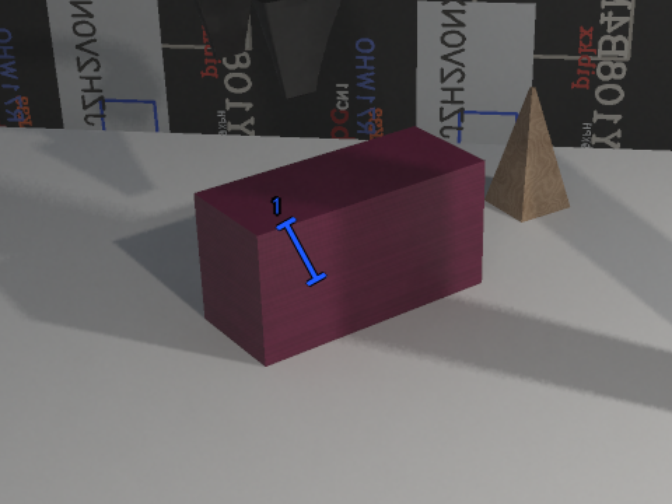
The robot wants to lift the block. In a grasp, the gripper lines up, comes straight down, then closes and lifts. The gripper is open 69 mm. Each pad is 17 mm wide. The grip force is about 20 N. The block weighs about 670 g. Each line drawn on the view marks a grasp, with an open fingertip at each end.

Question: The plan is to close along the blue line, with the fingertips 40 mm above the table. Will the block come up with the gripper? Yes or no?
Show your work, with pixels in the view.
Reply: Open fingertips: (286, 223) and (316, 279)
Way in: a finger hits the block at (301, 217).
Answer: No
